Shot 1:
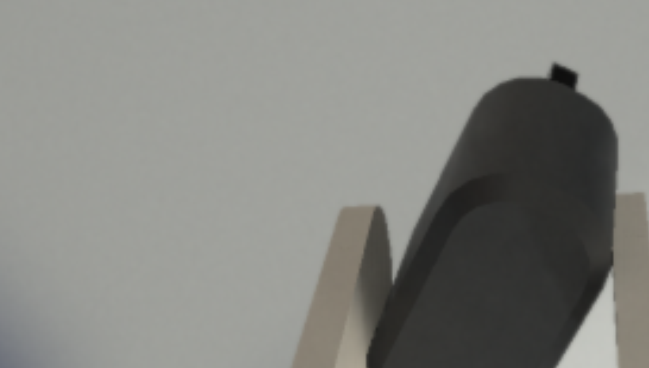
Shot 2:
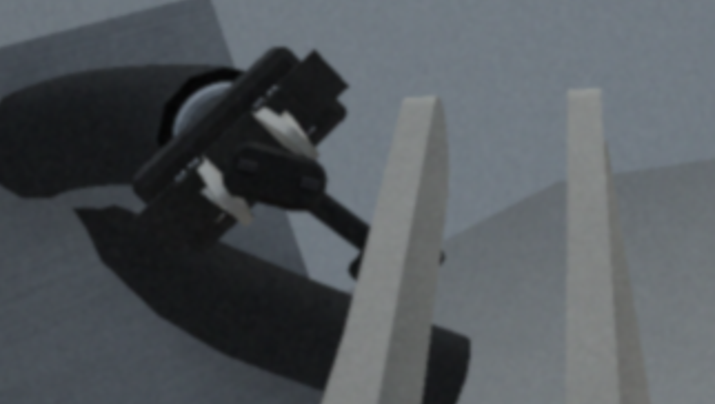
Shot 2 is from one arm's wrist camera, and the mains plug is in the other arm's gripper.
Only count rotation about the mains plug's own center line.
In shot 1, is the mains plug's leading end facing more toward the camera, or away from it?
away

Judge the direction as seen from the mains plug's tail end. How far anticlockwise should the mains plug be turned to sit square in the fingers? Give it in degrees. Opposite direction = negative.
+29
